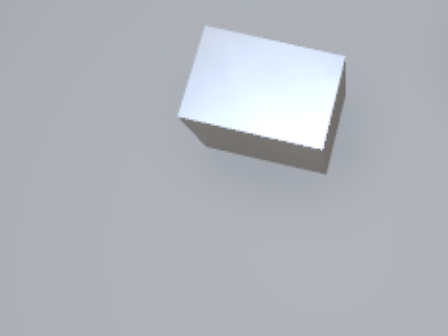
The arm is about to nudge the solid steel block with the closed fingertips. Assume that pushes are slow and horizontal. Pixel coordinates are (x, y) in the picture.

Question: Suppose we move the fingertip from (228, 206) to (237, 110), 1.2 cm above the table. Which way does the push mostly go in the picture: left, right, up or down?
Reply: up

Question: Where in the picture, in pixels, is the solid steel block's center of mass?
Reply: (270, 105)

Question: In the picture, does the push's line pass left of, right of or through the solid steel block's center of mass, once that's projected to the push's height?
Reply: Left of it

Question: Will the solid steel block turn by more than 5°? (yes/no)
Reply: yes
